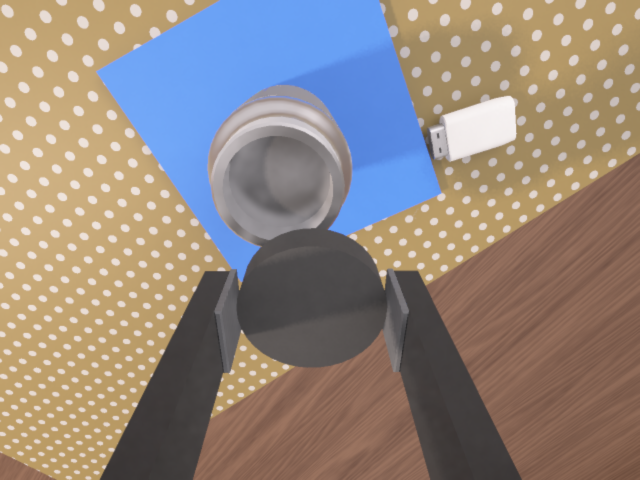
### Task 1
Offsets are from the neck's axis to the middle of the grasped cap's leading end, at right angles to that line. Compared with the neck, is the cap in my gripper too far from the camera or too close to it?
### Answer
It's too far from the camera.
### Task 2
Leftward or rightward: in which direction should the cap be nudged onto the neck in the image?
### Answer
Leftward
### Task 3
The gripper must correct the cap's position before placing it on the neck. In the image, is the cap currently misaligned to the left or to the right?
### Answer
To the right
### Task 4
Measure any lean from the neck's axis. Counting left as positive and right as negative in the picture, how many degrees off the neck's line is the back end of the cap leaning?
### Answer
2°
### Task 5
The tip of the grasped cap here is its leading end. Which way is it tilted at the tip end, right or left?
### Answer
right
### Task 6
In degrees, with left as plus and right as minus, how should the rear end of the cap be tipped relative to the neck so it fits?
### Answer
-2°
